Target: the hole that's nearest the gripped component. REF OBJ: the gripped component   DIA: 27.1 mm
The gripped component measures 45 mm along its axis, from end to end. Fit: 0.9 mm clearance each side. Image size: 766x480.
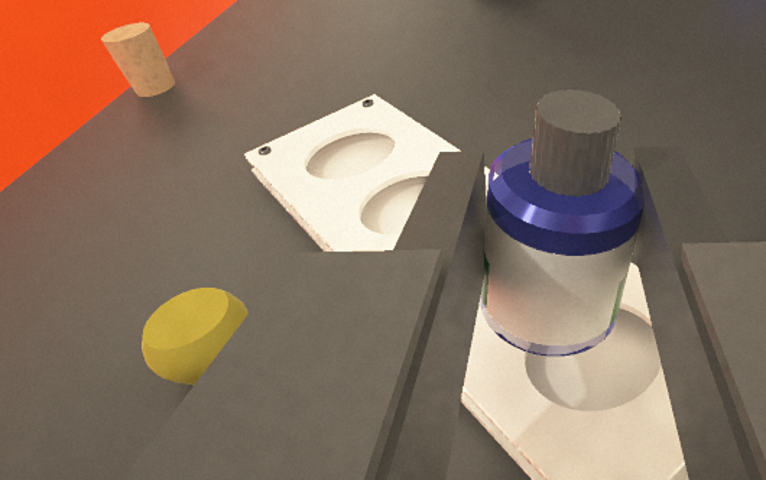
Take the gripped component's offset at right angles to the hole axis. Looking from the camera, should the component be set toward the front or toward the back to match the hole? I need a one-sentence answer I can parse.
It should be set toward the front.

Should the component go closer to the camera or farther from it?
Closer

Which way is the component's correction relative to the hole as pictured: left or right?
Right

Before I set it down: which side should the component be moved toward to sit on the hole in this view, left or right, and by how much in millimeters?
Right, 8 millimeters

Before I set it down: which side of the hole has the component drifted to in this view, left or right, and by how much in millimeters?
Left, 8 millimeters

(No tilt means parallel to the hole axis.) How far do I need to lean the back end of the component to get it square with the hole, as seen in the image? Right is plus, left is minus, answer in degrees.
-14°

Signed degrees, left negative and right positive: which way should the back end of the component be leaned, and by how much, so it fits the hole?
-14°
